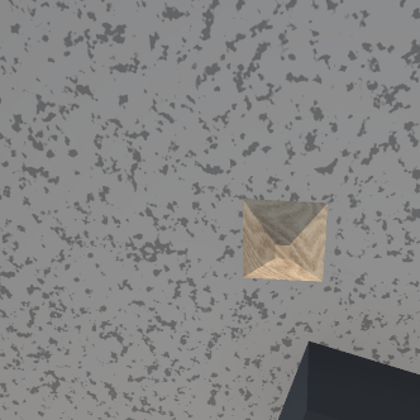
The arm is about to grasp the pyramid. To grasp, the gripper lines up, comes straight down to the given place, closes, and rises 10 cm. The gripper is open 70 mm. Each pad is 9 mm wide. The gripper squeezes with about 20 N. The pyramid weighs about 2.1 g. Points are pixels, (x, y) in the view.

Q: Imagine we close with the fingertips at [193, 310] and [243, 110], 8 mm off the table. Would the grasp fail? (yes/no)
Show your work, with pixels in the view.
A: Way in: clear.
Between the pads: nothing. They close 13 mm to the side of it.
Answer: yes
